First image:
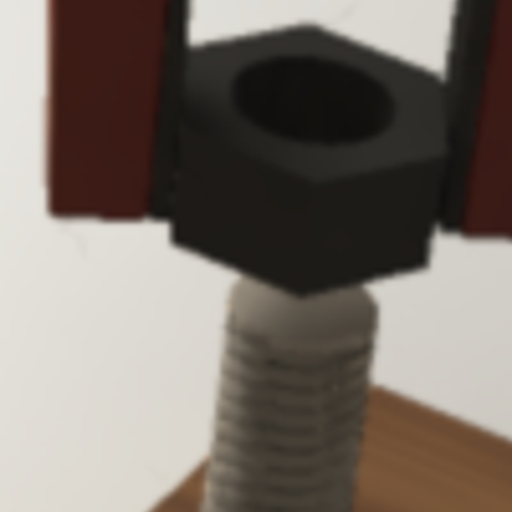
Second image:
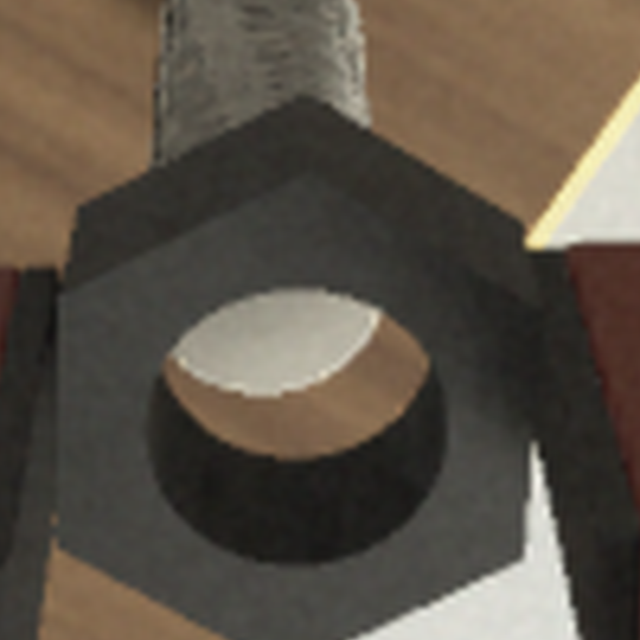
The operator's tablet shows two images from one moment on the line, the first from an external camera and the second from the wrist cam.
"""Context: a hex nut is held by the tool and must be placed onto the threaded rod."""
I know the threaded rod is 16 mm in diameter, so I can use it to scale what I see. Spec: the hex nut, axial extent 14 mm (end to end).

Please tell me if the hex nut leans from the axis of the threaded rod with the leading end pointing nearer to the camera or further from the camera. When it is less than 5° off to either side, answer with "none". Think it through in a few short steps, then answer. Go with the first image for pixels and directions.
Leading end at (297, 217)
10 mm back along its center line: (308, 131)
If it were straight, that would be at (307, 131)
The difference has a component of 0.1 px further from the camera
At about 5.41 px/mm, that's 0.1 / 5.41 = 0.0 mm
Its tail end leans asin(0.0 / 10) = 0° that way
Answer: none

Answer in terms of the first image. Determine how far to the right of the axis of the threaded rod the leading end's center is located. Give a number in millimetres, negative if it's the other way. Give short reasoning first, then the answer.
Leading end at (297, 217), threaded rod at (304, 300)
Gap along the axis ≈ 10.8 mm
Pushed straight on, it lands at (286, 307)
Its miss has a component of 16.8 px to the left
Scale that way ≈ 9.97 px/mm
Offset = 16.8 / 9.97 = 1.7 mm
Answer: -1.7

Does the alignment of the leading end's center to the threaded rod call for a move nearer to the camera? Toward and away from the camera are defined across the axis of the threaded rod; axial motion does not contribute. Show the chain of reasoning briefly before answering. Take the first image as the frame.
The first image: leading end at (297, 217), threaded rod at (304, 300)
The second image: leading end at (296, 330), threaded rod at (263, 283)
Let g be the gap along the axis, d the offset away from the first image's camera, and s the offset to the right in the first image
s ≈ -1.7 mm
In the first image it looks 8.0 mm out along the axis: 0.83 g + 0.55 d = 8.0
In the second image it looks 2.8 mm out along the axis: 0.38 g + 0.92 d - 0.12 s = 2.8
Solving: g = 10.7 mm, d = -1.6 mm
Answer: no
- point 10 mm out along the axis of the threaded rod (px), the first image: (314, 217)
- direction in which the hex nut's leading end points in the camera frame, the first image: [-0.16, 0.73, 0.67]
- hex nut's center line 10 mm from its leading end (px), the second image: (296, 402)
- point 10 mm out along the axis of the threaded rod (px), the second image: (263, 348)
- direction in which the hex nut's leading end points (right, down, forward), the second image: [-0.06, -0.33, 0.94]
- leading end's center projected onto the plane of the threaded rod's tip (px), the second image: (293, 261)
